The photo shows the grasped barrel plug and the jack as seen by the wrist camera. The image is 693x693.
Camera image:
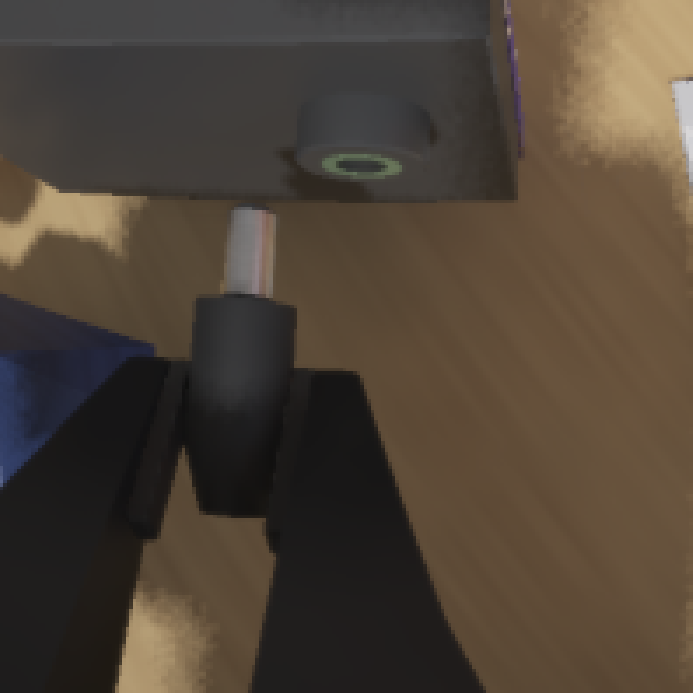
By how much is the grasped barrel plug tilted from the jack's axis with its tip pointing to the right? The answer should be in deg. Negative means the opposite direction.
1

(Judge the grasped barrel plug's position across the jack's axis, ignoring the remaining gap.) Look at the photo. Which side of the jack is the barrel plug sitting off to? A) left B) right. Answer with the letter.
A

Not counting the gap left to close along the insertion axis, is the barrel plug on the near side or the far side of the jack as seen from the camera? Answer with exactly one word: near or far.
far

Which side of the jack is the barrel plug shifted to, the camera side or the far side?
The far side, 3 mm.

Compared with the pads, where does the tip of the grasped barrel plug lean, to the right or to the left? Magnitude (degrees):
right, 1°

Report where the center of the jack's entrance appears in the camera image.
[361, 165]

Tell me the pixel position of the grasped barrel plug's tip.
[254, 207]

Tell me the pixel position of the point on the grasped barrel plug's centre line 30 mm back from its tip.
[235, 476]

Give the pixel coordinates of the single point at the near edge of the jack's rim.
[363, 158]

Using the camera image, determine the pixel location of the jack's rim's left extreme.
[335, 163]

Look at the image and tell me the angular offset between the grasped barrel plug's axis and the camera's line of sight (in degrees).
77°

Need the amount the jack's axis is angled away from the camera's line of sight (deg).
74°

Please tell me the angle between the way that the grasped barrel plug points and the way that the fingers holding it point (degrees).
35°

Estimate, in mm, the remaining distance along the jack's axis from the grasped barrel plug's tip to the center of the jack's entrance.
5 mm

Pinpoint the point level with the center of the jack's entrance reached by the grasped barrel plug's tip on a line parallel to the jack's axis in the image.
[258, 163]

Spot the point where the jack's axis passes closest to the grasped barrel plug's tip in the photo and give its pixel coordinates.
[359, 210]

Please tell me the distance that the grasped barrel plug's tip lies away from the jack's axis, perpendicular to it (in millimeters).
12 mm
